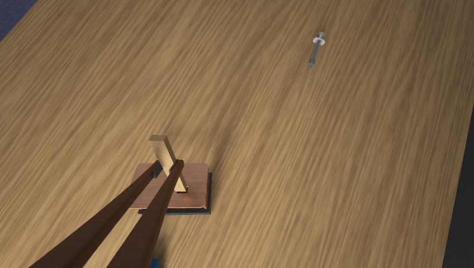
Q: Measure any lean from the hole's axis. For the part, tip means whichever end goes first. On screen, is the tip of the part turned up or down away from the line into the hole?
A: down

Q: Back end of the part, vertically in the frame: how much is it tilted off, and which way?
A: 13°, up
